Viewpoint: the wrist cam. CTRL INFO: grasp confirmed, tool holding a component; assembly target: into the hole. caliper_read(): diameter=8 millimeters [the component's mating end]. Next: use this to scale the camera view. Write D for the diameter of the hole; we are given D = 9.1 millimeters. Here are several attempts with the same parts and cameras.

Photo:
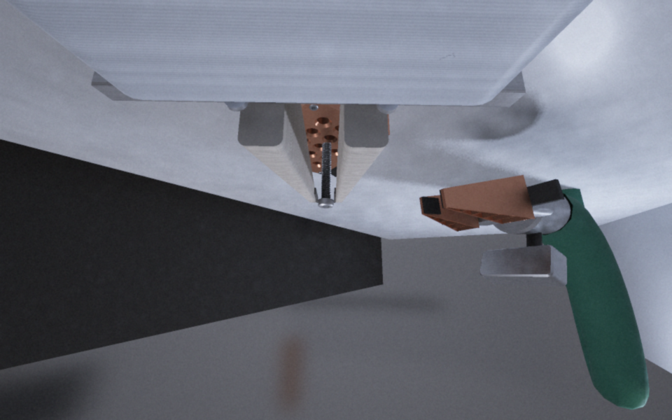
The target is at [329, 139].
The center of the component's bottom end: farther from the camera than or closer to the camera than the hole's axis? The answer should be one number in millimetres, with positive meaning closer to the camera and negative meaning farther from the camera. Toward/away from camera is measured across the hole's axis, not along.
-1

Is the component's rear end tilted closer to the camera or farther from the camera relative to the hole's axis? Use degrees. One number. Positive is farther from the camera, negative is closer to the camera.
0
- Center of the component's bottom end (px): [326, 144]
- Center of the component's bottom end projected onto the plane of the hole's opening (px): [326, 140]
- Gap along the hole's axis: 4 mm

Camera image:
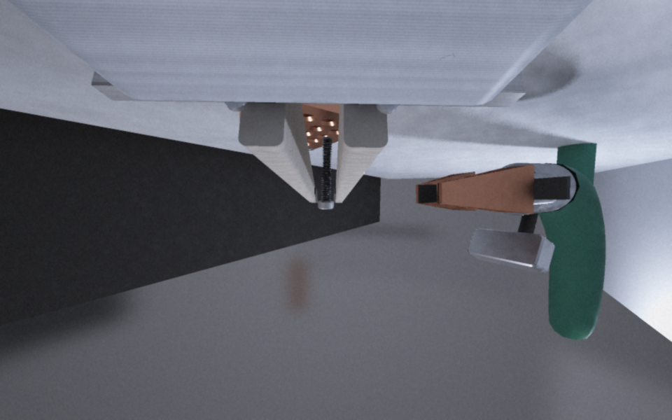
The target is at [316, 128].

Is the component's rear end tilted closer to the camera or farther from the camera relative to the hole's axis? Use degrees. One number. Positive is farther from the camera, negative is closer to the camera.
7
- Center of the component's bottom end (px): [327, 137]
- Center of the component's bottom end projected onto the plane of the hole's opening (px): [327, 131]
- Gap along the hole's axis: 4 mm

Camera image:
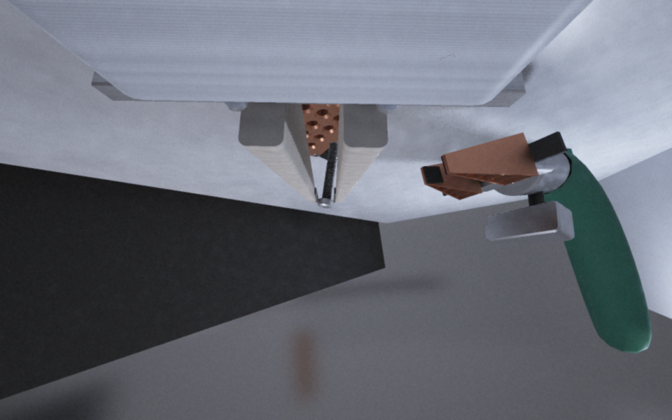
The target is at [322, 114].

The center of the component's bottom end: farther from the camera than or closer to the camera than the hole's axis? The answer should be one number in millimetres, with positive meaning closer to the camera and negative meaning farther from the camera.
-13

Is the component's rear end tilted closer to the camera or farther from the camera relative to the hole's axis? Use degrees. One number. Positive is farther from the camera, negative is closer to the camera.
-1
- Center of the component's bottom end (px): [334, 144]
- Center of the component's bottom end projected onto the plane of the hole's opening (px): [331, 122]
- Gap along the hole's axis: 20 mm
